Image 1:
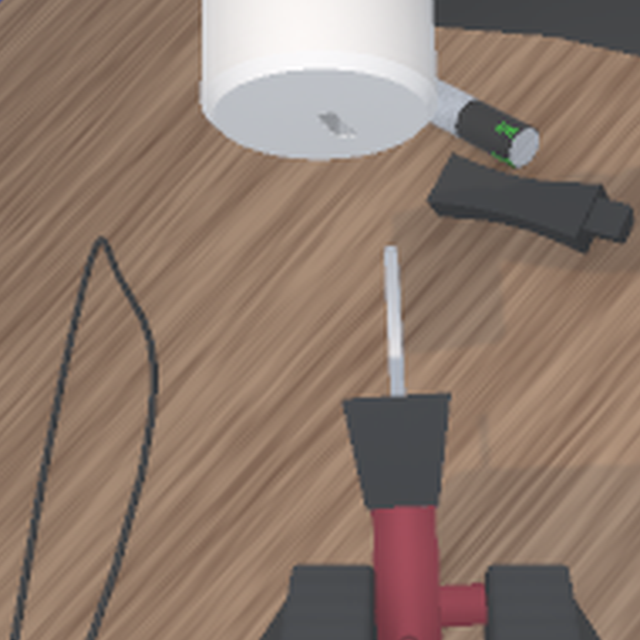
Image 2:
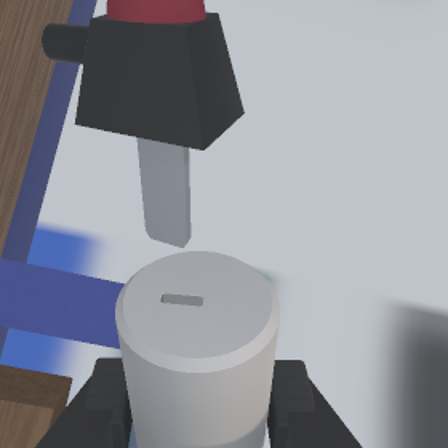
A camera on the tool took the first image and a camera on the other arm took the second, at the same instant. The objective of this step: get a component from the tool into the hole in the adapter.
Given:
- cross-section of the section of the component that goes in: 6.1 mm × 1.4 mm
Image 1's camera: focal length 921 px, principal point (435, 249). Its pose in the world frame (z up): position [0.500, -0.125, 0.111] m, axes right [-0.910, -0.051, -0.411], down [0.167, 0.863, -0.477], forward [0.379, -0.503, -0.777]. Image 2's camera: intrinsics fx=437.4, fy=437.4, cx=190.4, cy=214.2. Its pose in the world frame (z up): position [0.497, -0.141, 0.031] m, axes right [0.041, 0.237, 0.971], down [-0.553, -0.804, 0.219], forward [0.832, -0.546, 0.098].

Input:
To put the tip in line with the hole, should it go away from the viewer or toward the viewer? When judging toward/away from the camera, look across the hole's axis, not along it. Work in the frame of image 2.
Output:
Away

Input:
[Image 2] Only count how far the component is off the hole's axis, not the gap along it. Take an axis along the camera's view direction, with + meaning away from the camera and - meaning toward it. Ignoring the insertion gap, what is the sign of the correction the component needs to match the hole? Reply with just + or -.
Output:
+

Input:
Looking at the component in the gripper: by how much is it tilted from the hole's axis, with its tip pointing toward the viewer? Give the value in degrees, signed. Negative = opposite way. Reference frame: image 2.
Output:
0

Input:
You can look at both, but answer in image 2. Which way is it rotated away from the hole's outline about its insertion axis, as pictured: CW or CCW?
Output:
CW

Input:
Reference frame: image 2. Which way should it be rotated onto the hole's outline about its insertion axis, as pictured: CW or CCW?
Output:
CCW

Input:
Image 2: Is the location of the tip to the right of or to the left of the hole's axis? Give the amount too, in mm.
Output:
Left, 1.5 mm

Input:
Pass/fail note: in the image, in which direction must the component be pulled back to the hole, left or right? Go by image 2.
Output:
Right
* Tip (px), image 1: (391, 252)
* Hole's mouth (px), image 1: (336, 125)
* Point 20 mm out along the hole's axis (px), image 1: (341, 291)
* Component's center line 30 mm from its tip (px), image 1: (405, 536)
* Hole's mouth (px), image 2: (181, 299)
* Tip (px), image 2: (168, 241)
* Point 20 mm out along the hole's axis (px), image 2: (176, 193)
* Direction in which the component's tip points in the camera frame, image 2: [0.02, 0.83, 0.56]
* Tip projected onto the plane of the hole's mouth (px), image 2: (174, 327)
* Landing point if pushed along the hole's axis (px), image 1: (385, 117)
